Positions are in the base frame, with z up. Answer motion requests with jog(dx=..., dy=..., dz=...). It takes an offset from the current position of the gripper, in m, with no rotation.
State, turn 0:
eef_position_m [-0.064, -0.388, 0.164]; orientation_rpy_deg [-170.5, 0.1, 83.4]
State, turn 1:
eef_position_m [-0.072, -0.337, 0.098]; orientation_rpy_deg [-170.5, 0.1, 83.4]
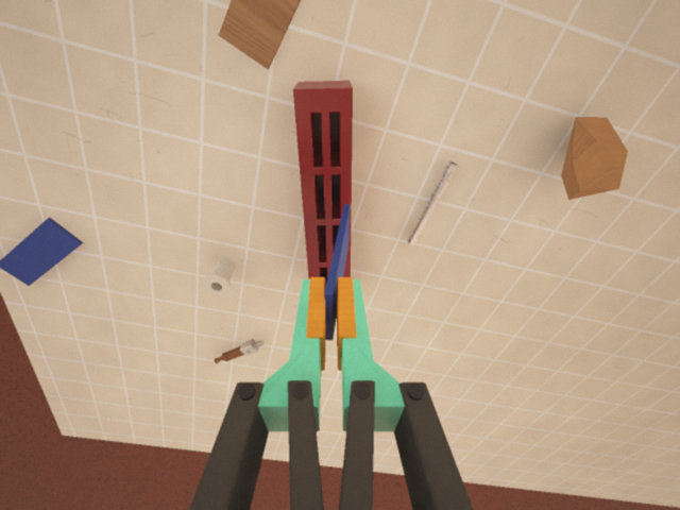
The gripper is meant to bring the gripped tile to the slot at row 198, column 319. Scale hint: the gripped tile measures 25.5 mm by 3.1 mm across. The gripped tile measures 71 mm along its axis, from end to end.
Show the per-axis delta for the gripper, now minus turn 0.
[-0.008, 0.051, -0.066]

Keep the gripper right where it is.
jog(dx=0.000, dy=0.000, dz=0.000)

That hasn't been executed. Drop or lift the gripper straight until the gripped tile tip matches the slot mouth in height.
jog(dx=0.000, dy=0.000, dz=-0.011)
